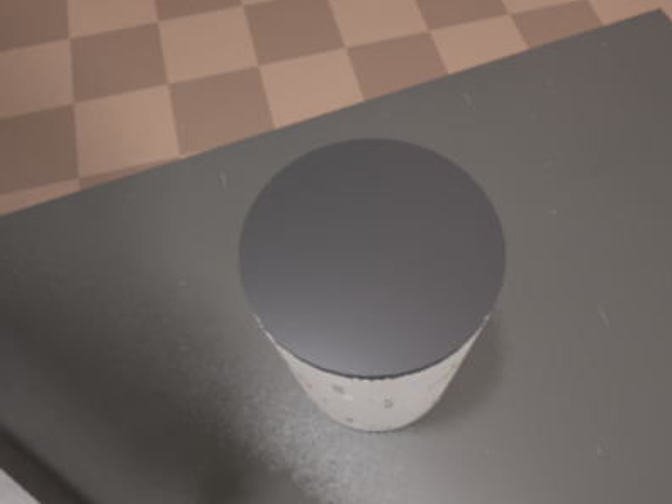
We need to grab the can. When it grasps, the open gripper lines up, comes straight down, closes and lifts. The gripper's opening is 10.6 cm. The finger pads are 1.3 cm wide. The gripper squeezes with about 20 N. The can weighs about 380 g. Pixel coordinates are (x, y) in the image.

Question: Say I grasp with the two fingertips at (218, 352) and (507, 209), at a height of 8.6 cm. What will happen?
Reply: It's held firmly, and lifts cleanly.
